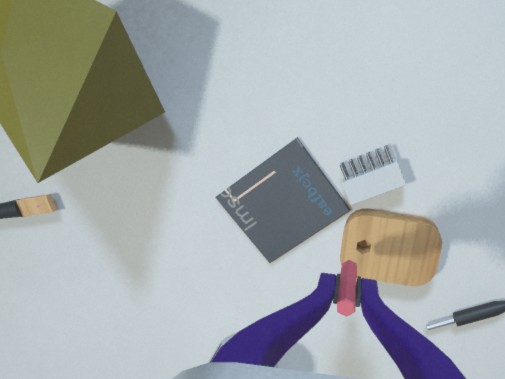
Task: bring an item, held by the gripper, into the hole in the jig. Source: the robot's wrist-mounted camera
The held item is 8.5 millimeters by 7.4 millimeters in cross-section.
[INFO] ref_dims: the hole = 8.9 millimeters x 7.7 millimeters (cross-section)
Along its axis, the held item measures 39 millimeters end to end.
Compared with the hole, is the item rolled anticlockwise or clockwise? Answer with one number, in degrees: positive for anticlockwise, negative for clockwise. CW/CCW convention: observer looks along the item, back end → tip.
10
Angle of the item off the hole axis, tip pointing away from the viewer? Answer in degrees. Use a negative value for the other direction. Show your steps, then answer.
If it were straight, the item would be seen about 27° from end-on
It's seen about 25° from end-on
Its back end leans 27 - 25 = 2° toward the viewer, so its tip points away from the viewer
Answer: 2
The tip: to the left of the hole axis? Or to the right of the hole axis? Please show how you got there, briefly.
Tip at [349, 266], hole at [363, 247]
Gap along the axis ≈ 25.8 mm
Pushed straight in, it lands at [352, 246]
Its miss has a component of 11.1 px to the left
Scale that way ≈ 1.79 px/mm
Offset = 11.1 / 1.79 = 6.2 mm
Answer: left
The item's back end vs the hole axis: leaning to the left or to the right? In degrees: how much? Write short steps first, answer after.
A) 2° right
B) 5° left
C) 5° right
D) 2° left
Tip at [349, 266]
30 mm back along its center line: [346, 297]
If it were straight, that would be at [344, 298]
The difference has a component of 2.3 px to the right
At about 2.35 px/mm, that's 2.3 / 2.35 = 1.0 mm
Its back end leans asin(1.0 / 30) = 2° that way, so its tip points to the left
Answer: A
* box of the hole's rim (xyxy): [356, 240, 370, 254]
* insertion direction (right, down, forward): [0.05, -0.31, 0.95]
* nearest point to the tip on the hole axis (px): [361, 268]
